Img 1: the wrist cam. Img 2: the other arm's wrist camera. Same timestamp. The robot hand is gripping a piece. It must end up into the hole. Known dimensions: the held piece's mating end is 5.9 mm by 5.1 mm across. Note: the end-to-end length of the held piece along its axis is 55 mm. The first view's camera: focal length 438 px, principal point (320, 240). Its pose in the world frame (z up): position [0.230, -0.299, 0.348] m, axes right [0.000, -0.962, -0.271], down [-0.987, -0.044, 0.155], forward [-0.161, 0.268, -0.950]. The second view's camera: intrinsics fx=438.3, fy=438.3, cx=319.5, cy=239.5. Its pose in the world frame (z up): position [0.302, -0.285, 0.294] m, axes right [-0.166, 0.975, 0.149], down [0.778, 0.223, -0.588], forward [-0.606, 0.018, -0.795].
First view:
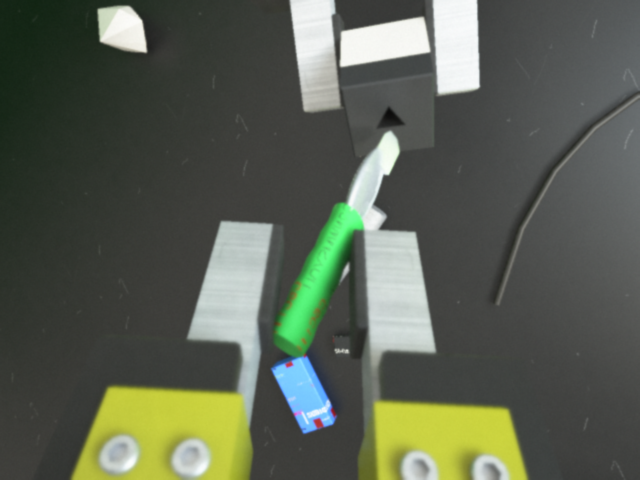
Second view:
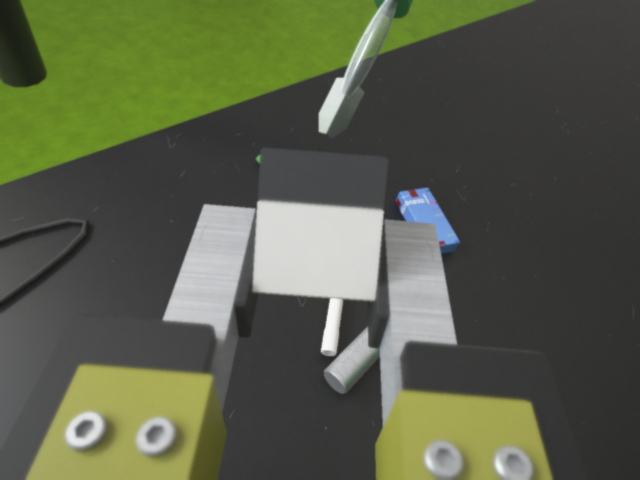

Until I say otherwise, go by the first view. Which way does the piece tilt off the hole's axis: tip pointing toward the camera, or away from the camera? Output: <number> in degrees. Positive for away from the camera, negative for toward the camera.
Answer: -1
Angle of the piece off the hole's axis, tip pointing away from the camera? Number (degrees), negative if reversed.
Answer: -1
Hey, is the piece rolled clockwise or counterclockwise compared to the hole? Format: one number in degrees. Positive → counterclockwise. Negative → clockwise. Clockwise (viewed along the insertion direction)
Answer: 0
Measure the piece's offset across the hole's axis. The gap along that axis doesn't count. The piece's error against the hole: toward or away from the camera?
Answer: Away
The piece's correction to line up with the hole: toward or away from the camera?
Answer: Toward
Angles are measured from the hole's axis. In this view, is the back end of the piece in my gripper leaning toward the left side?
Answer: Yes
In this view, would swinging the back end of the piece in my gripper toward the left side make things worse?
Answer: Yes
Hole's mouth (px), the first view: (390, 120)
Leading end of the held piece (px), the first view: (391, 135)
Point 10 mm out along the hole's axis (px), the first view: (392, 149)
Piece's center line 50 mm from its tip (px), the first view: (298, 320)
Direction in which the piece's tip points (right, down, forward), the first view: [0.42, -0.79, 0.45]
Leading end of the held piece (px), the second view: (325, 134)
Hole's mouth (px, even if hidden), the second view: (323, 156)
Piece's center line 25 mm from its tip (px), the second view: (388, 9)
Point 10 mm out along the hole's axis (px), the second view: (327, 101)
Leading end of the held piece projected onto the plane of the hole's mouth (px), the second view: (324, 157)
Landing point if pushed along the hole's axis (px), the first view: (390, 124)
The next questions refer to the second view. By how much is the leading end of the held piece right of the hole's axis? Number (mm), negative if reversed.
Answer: 0.0
